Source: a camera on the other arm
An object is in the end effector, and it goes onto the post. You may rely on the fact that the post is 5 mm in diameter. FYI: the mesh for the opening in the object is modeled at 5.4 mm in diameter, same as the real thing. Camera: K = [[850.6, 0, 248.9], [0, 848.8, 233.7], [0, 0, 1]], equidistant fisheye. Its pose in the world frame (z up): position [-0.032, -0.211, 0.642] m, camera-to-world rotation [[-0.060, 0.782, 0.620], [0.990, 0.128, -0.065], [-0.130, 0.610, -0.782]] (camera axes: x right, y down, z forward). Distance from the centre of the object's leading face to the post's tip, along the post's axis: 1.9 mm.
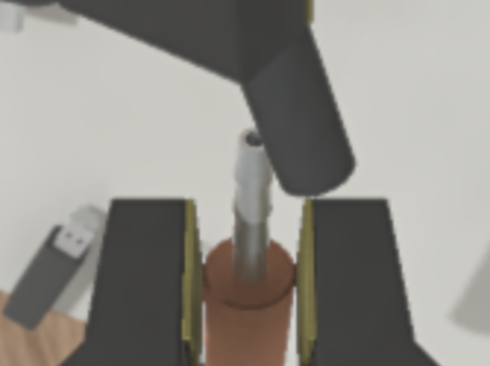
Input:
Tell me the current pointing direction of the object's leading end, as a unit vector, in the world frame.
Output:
[0.92, 0.39, -0.02]
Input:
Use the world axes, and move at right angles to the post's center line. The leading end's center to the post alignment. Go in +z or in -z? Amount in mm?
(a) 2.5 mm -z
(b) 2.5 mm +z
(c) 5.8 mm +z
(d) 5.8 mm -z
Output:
d
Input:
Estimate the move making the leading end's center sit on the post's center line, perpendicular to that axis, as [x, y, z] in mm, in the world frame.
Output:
[-1.4, -7.5, -5.8]
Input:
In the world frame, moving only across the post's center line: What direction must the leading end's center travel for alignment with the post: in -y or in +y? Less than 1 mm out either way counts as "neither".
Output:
-y
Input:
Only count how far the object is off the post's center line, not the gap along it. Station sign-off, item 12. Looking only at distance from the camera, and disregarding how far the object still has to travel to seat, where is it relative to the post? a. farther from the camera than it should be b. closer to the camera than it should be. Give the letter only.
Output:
b
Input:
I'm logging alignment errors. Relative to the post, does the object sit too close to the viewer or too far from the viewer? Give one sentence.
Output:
It sits too close to the viewer.
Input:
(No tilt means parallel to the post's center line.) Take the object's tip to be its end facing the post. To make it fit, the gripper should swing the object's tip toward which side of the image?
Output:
Left
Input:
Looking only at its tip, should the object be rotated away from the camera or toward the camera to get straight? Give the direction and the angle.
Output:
Away from the camera, 14°
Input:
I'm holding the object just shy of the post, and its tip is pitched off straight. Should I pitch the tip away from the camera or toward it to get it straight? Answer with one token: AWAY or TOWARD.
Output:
AWAY
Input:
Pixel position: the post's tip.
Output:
(255, 139)
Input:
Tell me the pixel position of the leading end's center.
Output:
(318, 174)
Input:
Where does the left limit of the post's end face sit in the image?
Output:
(238, 137)
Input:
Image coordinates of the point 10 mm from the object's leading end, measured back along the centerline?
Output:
(289, 96)
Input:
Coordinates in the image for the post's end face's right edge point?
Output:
(272, 140)
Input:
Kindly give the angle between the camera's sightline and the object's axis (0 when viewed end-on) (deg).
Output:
58°
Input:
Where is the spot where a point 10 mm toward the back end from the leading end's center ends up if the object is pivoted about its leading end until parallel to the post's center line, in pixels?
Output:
(327, 107)
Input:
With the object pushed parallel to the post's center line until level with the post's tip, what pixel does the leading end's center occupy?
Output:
(316, 186)
